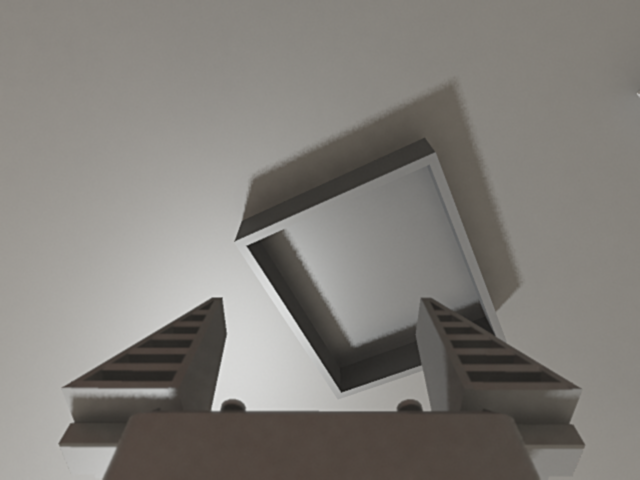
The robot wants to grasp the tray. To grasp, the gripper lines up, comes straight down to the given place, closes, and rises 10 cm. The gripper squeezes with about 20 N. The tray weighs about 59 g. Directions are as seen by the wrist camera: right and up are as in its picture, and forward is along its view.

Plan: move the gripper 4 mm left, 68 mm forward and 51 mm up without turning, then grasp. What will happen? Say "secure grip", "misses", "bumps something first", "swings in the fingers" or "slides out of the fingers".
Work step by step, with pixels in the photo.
Open fingertips: (249, 178) and (377, 178)
Their height above the table: 13 mm
Way in: a finger hits the tray at (379, 186).
Answer: bumps something first

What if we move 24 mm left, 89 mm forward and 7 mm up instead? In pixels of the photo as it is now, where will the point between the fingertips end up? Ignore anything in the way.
(273, 271)
